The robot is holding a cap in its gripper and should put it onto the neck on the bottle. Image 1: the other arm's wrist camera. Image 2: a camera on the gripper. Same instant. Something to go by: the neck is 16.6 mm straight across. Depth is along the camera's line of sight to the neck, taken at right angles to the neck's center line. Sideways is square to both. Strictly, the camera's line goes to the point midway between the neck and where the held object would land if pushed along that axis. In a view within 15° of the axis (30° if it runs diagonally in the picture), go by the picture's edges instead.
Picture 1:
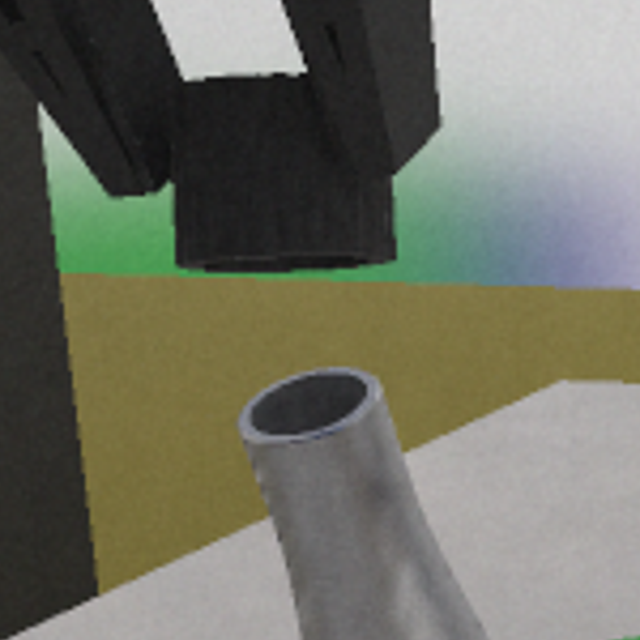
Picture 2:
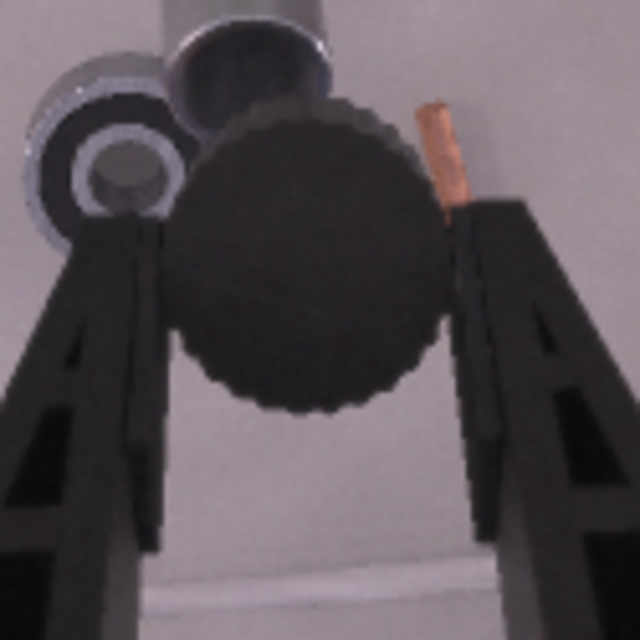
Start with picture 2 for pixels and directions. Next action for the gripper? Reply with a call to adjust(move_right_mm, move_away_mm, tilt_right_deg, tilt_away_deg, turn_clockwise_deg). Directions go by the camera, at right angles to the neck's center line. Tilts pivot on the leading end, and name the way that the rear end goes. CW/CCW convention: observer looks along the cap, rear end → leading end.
adjust(-3.9, -0.9, 2, 33, 0)
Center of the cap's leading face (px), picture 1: (288, 263)
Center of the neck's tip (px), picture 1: (308, 403)
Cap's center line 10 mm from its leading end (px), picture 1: (283, 175)
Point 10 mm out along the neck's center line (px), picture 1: (283, 331)
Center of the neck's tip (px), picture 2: (249, 85)
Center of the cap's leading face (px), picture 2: (307, 224)
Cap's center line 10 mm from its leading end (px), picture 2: (306, 245)
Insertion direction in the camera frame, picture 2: [-0.07, -0.58, 0.81]
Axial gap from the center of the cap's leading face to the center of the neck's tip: 19.4 mm
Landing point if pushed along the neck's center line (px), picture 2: (289, 88)
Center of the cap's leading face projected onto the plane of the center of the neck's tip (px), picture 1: (336, 406)
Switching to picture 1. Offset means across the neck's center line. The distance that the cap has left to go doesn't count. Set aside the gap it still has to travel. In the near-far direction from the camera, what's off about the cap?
It's too near the camera.
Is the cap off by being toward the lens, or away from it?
Toward the lens, 2.8 mm.
